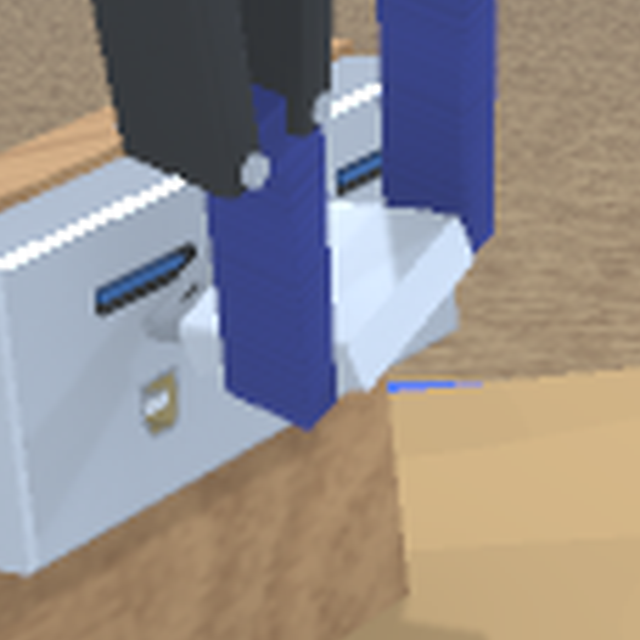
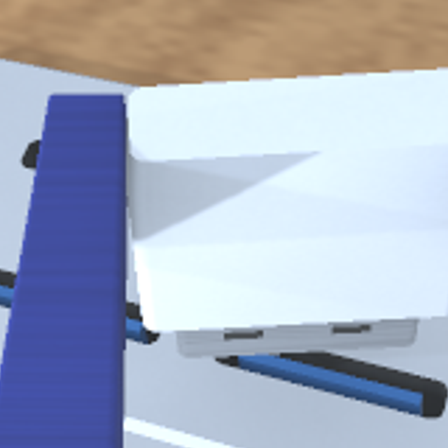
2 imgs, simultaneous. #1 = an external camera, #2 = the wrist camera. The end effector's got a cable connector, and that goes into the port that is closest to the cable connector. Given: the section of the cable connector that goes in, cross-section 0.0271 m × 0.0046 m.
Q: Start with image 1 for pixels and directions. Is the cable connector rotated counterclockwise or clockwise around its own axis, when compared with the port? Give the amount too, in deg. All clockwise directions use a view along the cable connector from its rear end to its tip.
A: Counterclockwise, 22°
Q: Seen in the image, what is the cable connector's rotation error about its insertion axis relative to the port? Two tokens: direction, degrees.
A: anticlockwise 22
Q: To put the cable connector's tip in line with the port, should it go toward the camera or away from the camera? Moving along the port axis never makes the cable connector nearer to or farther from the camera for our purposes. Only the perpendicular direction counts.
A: Toward
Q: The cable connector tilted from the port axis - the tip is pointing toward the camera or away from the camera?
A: Away
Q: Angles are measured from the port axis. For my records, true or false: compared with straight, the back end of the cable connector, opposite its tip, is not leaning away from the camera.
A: True
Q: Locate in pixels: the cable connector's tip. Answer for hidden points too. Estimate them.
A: [191, 277]
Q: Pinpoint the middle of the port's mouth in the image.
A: [146, 279]
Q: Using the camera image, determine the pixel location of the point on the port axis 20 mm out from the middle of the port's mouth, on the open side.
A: [254, 289]
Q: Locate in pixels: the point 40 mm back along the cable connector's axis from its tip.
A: [403, 302]
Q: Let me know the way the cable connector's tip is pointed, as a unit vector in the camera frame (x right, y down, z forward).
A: [-0.68, -0.06, 0.73]
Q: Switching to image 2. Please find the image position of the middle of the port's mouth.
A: [328, 372]
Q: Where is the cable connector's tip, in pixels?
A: [295, 335]
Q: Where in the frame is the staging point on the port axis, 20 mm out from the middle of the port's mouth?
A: [319, 275]
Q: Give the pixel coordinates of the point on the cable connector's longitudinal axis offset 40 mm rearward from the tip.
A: [298, 123]
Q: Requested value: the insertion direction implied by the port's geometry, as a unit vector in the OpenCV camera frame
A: [0.13, 0.71, 0.69]
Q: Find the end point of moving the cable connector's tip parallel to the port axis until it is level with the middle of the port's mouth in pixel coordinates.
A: [298, 361]
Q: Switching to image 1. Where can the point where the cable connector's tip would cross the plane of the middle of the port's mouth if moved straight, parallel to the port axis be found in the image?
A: [160, 275]
